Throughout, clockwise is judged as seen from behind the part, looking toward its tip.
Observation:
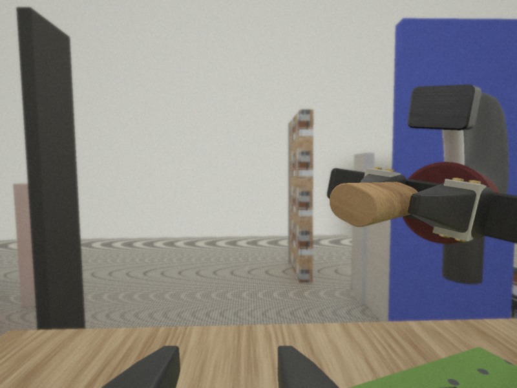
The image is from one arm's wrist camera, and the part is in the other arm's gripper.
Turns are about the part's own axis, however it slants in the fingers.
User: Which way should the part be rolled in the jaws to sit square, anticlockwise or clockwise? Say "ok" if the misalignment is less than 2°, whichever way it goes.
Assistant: Clockwise
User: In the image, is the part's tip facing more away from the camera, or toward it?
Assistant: Toward
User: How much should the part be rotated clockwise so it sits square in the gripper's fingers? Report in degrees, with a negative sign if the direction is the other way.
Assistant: 13
